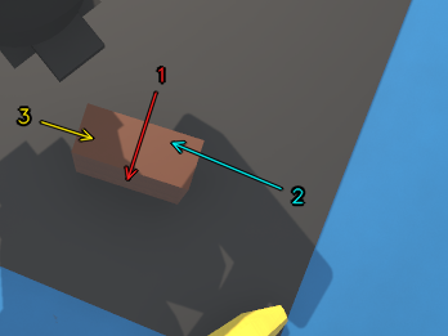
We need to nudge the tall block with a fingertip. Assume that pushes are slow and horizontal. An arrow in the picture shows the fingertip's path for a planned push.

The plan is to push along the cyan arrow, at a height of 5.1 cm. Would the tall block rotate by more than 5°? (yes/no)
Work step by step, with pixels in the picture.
The push goes from (281, 188) to (172, 143).
In the picture, it goes mostly left.
The center of mass is at (135, 157). Projected to the push's height, it's at (136, 152).
The push's line passes above the center of mass.
Pushing left, above the center of mass, turns it counterclockwise.
Answer: yes
